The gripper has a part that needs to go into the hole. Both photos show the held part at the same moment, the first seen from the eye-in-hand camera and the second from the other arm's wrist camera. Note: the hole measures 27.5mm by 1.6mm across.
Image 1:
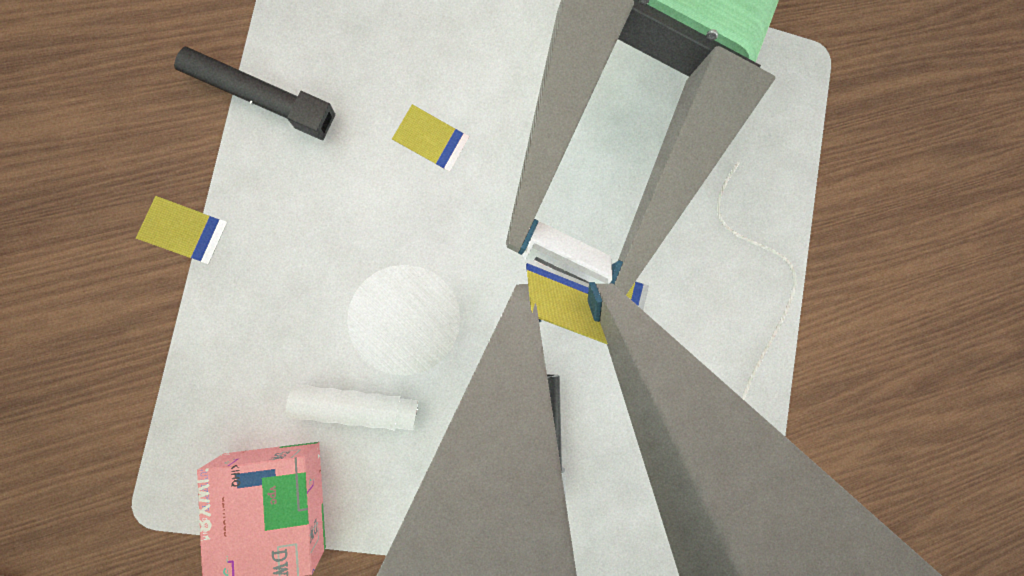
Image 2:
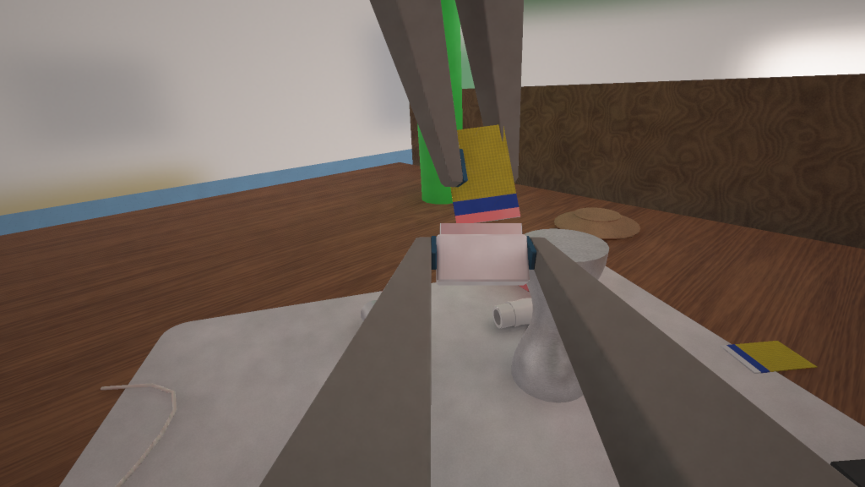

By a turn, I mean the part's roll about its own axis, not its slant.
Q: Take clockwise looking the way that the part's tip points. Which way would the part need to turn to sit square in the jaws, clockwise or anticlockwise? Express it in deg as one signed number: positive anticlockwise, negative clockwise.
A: 24
